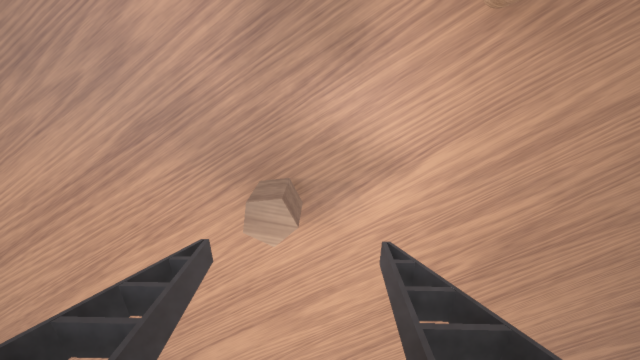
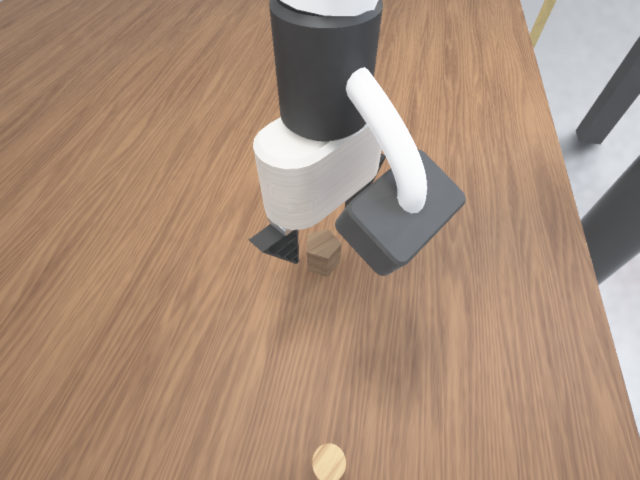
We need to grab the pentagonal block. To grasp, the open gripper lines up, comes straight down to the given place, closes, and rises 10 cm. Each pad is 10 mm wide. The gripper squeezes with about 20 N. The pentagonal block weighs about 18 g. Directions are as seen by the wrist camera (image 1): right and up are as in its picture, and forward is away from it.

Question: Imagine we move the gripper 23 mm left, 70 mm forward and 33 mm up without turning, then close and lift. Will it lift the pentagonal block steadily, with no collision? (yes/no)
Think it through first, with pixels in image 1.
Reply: Open fingertips: (222, 170) and (319, 171)
Their height above the table: 16 mm
Way in: clear.
Between the pads: nothing. They close 6 mm to the side of it.
Answer: no

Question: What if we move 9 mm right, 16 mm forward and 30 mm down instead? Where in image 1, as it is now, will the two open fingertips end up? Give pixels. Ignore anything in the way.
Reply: (247, 307) and (392, 309)

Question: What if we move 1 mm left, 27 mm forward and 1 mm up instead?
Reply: (233, 232) and (365, 234)
